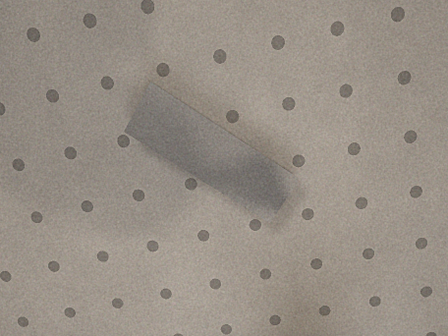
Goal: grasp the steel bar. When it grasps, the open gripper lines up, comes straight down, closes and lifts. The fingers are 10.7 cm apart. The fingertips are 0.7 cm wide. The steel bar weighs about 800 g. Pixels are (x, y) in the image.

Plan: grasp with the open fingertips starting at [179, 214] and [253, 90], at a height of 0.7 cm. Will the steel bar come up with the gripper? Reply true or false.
true
